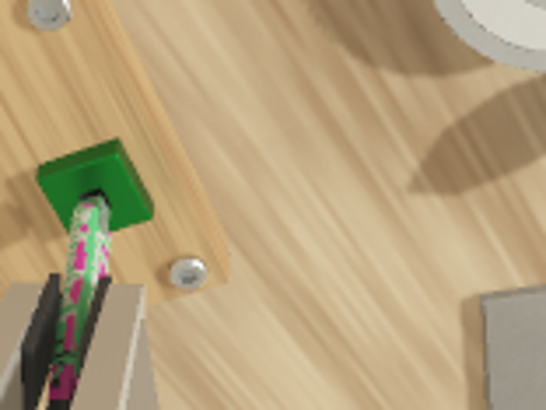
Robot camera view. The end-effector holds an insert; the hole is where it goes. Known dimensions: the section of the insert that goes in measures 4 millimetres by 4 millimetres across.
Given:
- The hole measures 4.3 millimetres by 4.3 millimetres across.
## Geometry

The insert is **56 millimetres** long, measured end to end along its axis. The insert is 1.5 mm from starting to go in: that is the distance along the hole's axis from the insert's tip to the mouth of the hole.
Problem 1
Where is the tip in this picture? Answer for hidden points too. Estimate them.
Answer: (94, 206)
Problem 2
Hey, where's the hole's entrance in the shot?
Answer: (94, 201)
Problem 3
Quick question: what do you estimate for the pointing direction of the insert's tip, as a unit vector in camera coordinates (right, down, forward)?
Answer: [0.00, -0.62, 0.78]
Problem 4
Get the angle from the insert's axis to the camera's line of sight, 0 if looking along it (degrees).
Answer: 37.2°
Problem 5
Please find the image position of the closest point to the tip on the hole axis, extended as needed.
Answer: (94, 207)
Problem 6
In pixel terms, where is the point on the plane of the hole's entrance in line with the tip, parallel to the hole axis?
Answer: (94, 201)
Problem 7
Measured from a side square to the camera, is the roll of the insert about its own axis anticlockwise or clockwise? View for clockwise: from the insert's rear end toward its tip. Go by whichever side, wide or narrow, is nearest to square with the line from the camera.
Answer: anticlockwise
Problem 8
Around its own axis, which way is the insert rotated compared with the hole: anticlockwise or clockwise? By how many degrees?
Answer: Hard to tell from this view: probably between 7.0° clockwise and 34.0° anticlockwise. I'd look again from closer, or from another side.
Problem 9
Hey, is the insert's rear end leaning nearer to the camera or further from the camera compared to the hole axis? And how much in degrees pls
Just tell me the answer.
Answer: 0.0°
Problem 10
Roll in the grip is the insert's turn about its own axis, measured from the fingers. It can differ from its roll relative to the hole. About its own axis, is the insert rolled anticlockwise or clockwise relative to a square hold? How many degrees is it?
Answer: Can't tell exactly from this view: probably between 1.0° anticlockwise and 42.0° anticlockwise. A closer look or another angle would help.
